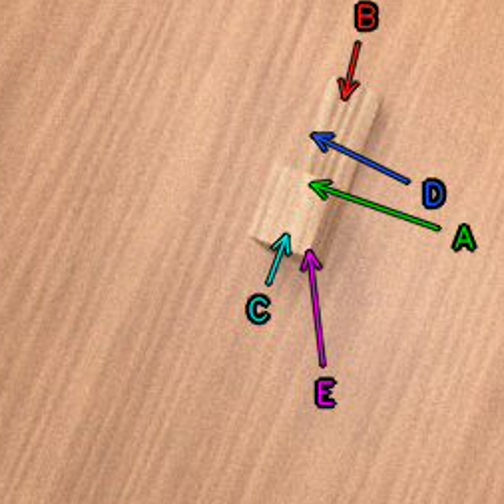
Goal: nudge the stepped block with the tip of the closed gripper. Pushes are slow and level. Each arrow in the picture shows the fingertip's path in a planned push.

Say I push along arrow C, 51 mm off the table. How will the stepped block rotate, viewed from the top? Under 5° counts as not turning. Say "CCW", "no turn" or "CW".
no turn
